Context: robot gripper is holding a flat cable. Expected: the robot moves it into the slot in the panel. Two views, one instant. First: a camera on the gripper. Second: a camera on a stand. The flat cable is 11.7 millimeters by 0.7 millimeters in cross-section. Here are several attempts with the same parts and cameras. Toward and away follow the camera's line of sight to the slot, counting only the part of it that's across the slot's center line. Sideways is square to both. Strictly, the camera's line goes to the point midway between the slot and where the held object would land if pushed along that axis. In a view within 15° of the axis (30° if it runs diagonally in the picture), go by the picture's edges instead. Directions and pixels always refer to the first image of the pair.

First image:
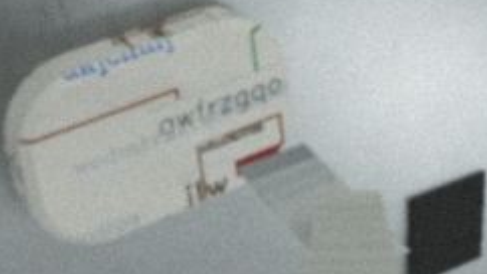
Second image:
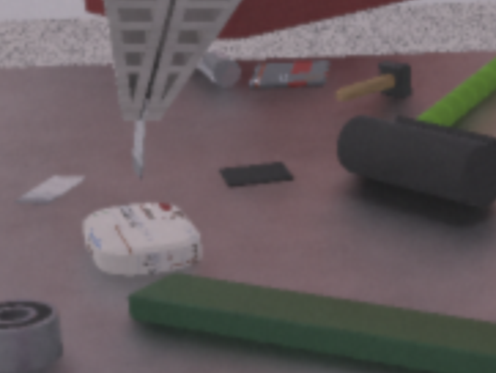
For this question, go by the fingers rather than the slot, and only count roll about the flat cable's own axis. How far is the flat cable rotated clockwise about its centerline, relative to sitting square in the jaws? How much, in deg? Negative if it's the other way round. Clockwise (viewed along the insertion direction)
0.0
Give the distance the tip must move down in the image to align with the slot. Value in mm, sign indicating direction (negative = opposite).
1.5
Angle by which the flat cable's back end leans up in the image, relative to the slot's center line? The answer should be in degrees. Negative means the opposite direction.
-7.4

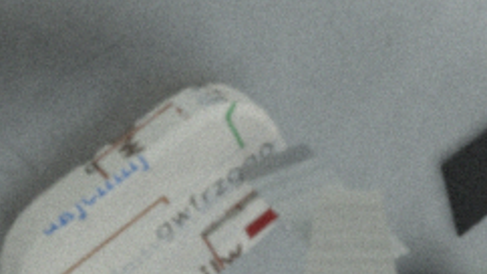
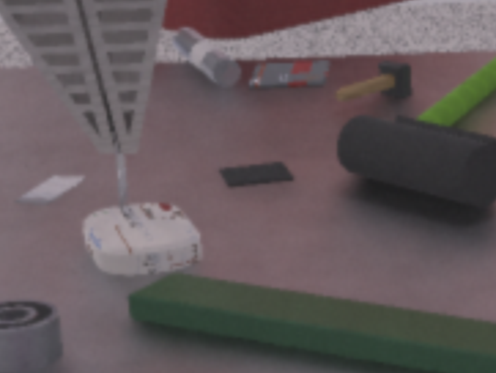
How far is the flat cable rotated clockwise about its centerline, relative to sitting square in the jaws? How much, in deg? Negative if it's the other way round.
0.0
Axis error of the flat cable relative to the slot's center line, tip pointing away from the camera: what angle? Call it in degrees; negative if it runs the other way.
1.6
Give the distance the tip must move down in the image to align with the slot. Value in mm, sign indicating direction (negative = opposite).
10.1
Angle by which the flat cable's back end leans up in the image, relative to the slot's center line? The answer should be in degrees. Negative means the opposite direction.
-4.5

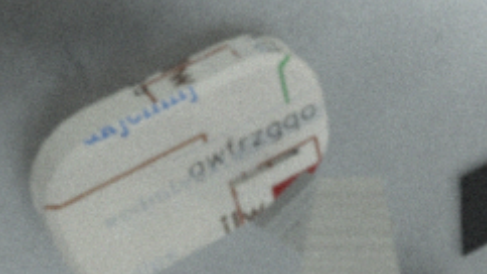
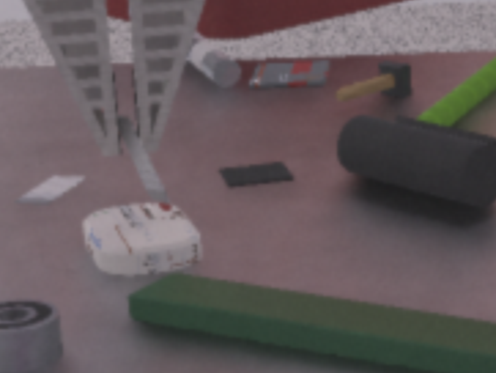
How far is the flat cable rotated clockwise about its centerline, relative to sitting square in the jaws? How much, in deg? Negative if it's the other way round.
-26.4
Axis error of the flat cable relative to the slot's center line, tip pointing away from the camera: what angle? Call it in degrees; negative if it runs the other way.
17.8
